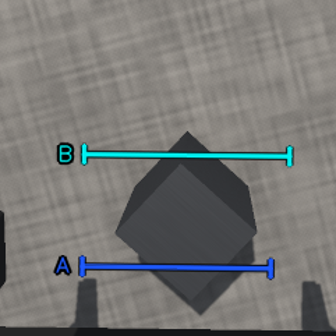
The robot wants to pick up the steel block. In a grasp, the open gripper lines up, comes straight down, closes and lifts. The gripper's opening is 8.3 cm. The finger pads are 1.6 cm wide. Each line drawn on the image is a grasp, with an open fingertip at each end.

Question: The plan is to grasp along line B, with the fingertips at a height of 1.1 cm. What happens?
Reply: It slips out as the fingers close.
